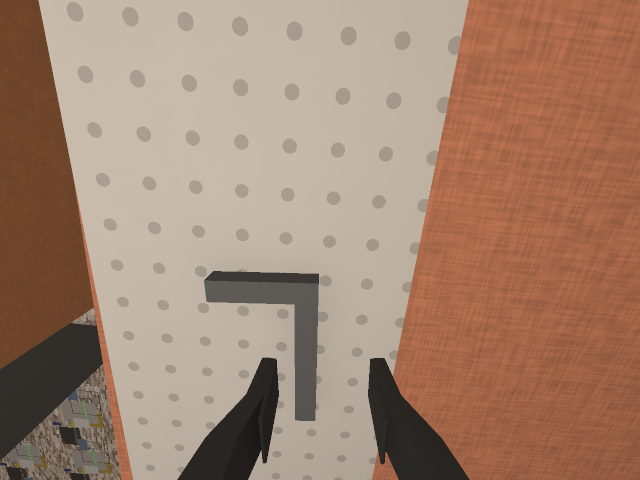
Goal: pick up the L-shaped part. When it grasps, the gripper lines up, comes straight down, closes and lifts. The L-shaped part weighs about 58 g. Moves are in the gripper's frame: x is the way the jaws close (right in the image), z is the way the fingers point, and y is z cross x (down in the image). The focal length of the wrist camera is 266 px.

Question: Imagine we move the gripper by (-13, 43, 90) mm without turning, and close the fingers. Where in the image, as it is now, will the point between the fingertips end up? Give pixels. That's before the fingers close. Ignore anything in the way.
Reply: (307, 331)

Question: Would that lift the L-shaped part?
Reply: Yes.
